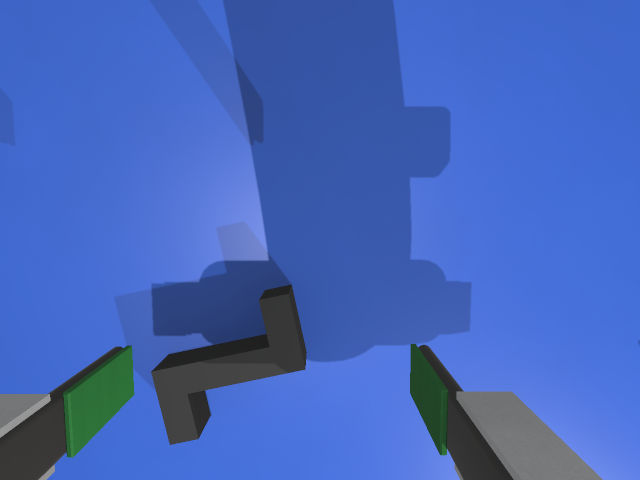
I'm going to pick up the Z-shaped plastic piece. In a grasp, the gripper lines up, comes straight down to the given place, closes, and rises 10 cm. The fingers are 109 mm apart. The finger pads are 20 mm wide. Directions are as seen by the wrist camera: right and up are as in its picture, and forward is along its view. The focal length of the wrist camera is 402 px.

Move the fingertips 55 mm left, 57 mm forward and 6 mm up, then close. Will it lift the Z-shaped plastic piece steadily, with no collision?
No
